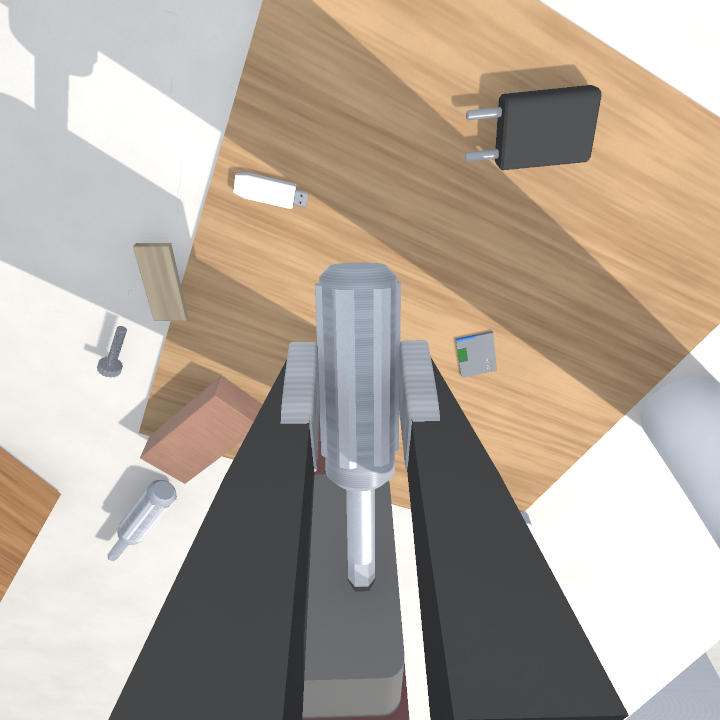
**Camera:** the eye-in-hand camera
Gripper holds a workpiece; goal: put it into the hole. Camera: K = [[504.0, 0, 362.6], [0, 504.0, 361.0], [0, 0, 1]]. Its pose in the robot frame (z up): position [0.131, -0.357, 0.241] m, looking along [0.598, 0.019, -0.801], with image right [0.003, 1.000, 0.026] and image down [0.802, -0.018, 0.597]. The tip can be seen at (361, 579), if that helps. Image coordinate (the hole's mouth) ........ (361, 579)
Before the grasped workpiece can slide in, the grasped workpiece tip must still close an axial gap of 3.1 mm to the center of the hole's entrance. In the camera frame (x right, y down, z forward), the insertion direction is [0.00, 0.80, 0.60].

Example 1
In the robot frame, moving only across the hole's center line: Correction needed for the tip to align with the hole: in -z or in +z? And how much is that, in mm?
-z, 1.8 mm
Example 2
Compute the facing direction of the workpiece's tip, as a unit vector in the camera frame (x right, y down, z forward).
[0.01, 0.95, 0.30]
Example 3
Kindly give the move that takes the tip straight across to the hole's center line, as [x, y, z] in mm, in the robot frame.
[0.0, 0.1, -1.8]
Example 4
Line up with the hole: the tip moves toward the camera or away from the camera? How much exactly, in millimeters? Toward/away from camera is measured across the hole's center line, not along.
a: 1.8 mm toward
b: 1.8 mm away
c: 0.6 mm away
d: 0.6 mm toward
b
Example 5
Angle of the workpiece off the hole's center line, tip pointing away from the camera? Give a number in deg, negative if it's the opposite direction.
-19
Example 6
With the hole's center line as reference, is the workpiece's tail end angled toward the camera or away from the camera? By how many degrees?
away, 19°
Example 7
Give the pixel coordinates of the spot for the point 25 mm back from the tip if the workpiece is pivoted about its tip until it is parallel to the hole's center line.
(361, 537)
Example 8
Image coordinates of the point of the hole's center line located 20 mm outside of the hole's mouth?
(361, 546)
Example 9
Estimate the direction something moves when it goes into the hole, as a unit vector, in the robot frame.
[1.00, 0.00, 0.00]
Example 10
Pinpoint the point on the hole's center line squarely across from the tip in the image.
(361, 574)
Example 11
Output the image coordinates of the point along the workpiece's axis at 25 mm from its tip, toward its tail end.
(360, 518)
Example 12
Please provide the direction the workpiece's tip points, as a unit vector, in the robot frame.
[0.94, 0.00, 0.33]
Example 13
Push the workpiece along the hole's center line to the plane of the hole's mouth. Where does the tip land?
(361, 584)
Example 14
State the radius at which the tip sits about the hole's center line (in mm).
1.8 mm
